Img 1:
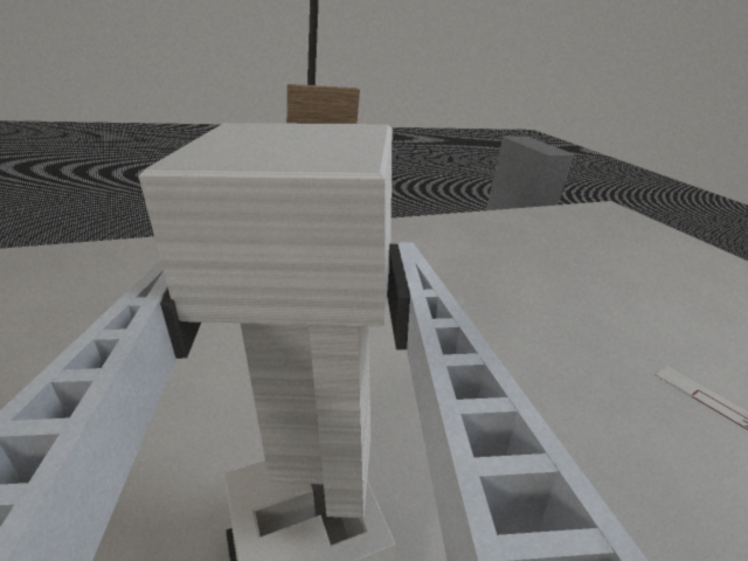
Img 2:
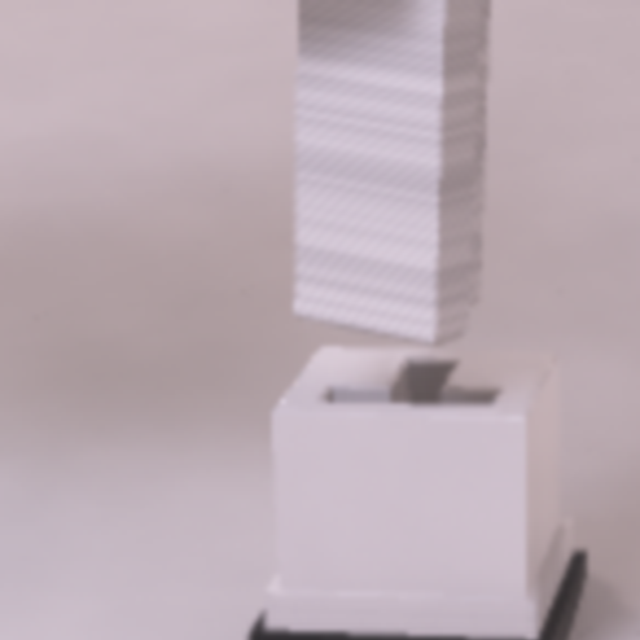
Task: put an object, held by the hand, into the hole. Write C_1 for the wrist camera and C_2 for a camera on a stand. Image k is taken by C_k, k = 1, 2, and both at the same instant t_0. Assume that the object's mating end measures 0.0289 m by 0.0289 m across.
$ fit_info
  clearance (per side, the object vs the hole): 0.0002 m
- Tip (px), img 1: [320, 474]
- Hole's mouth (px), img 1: [304, 505]
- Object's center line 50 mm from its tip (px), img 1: [306, 341]
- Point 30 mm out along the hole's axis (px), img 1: [296, 441]
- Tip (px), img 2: [412, 319]
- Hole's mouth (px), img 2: [419, 380]
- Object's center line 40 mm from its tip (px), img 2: [418, 80]
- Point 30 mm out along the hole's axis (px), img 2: [415, 207]
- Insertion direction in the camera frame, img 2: [0.01, 0.90, 0.44]
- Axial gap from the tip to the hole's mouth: 12.2 mm
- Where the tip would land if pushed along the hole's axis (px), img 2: [414, 389]
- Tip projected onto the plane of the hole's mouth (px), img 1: [322, 499]

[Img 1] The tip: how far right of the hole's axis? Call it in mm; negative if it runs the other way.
5.7

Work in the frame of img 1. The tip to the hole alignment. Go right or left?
Left

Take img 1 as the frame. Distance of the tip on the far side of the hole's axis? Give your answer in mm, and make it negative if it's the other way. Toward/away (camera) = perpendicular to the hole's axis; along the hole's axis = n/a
1.2

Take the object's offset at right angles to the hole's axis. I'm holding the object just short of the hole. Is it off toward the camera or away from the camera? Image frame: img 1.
It's off away from the camera.

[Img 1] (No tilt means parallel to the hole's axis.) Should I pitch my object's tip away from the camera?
Yes.

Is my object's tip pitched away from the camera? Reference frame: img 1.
No.

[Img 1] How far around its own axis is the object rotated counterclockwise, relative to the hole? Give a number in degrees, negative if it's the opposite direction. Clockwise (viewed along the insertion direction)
-25

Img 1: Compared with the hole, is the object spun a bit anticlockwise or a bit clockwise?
clockwise

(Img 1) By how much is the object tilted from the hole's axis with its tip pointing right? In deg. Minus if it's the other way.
1
